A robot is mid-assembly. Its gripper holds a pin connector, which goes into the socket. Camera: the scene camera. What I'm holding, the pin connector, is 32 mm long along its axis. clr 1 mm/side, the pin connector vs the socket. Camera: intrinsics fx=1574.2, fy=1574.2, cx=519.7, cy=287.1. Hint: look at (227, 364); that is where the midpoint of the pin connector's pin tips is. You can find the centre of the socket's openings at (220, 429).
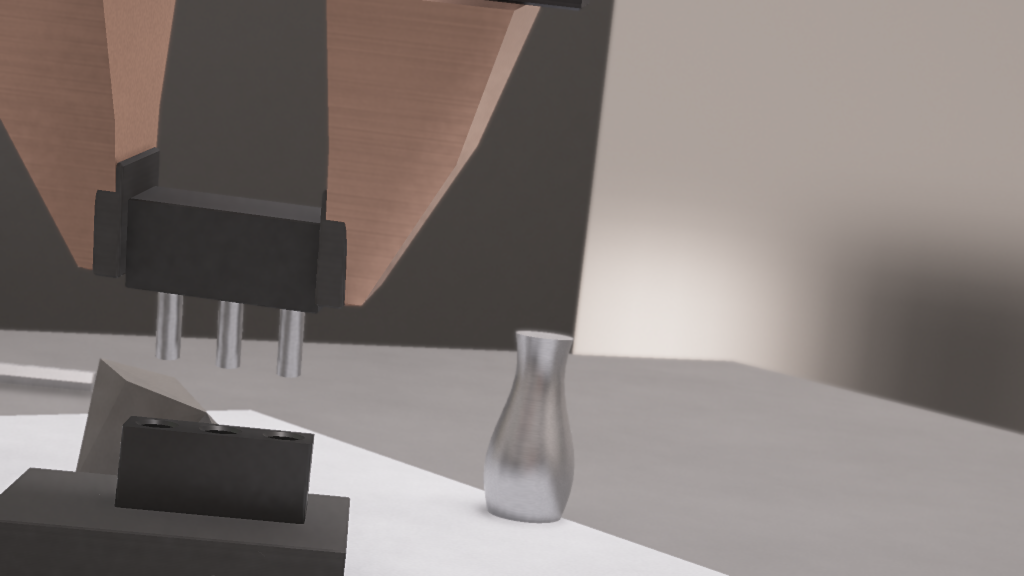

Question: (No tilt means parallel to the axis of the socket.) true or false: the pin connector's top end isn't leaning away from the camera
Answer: true
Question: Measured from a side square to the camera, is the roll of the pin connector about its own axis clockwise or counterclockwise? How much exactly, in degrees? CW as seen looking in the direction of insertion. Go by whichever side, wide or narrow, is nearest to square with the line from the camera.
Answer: 18° clockwise
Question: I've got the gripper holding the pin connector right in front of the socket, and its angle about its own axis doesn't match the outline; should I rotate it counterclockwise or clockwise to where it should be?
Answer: Rotate it 12° counterclockwise.
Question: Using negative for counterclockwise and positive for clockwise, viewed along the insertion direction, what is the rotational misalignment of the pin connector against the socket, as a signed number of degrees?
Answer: +12°
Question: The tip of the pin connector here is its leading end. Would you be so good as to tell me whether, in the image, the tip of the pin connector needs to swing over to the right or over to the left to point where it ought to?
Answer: It needs to swing 3° over to the left.
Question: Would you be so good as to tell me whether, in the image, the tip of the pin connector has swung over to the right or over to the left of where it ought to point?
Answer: It has swung 3° over to the right.
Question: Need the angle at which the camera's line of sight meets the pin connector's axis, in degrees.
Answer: 71
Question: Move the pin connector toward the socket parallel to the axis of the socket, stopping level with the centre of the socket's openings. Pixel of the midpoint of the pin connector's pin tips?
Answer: (221, 428)
